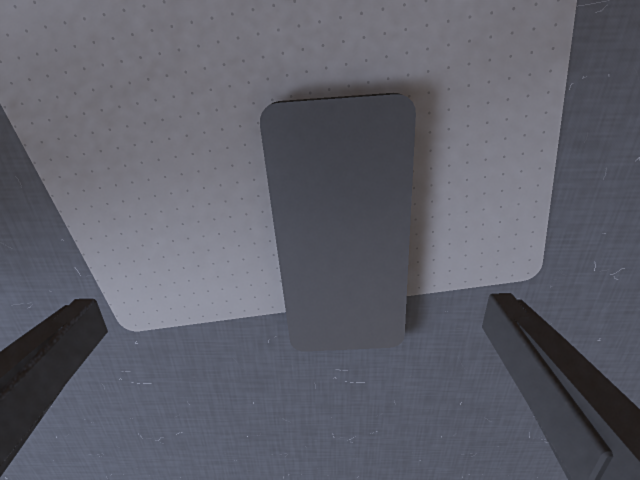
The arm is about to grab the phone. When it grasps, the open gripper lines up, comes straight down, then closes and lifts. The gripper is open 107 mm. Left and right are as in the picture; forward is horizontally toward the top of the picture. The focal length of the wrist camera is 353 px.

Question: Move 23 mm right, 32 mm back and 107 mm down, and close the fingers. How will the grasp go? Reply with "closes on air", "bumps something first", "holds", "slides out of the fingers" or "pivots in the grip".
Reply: holds

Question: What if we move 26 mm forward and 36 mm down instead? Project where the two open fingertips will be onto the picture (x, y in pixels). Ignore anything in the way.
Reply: (140, 185) and (457, 179)
